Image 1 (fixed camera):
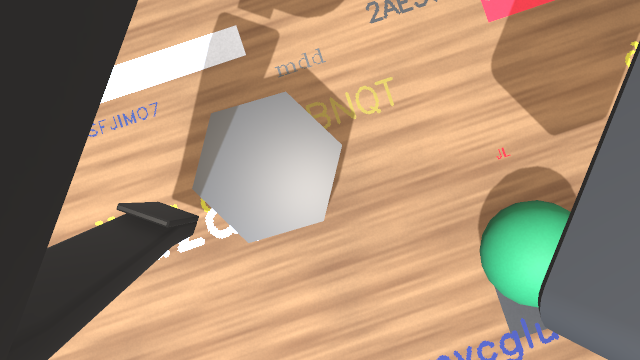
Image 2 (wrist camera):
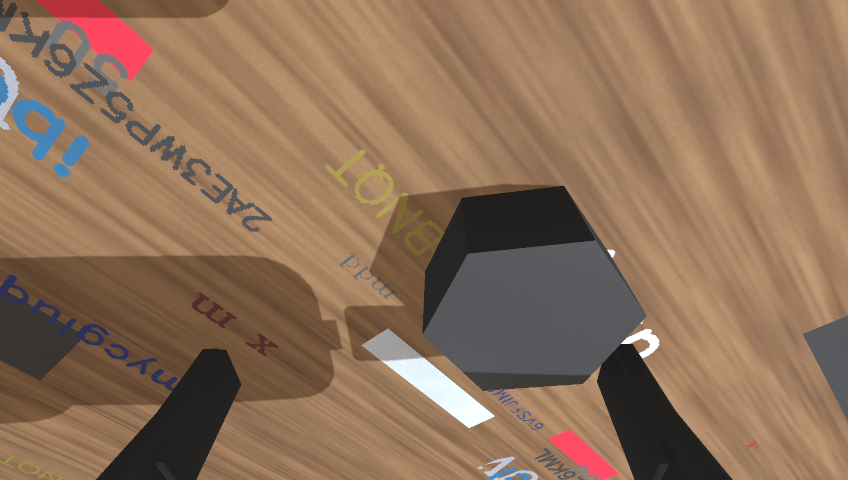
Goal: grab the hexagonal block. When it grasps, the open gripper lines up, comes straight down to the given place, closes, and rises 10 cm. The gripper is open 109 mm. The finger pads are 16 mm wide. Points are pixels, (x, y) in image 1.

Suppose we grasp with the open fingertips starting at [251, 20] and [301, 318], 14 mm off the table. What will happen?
It's held firmly, and lifts cleanly.
